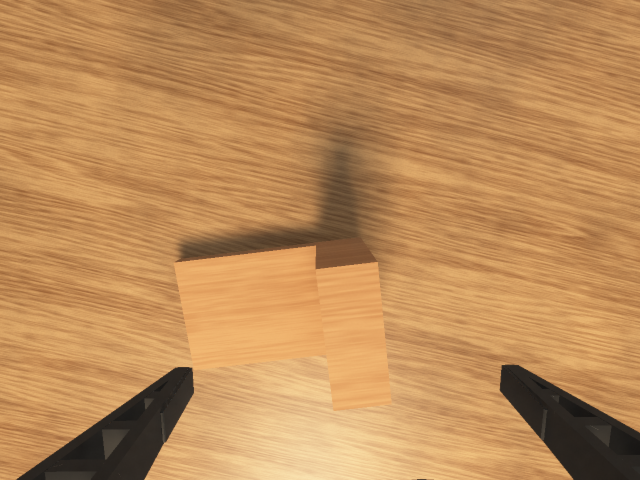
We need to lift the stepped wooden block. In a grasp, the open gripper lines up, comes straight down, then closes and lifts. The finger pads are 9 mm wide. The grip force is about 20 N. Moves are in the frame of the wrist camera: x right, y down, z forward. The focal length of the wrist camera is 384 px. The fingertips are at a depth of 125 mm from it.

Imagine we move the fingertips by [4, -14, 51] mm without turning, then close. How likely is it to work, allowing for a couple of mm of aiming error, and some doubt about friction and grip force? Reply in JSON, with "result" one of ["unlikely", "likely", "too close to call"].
{"result": "likely"}

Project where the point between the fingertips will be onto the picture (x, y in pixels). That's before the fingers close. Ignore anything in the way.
[349, 308]

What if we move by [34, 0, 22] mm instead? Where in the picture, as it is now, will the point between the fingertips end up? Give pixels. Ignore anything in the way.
[432, 357]

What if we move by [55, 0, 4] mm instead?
[511, 374]

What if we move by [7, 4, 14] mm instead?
[363, 377]

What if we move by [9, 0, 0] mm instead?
[374, 378]

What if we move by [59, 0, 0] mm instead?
[527, 378]

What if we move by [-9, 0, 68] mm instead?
[320, 329]
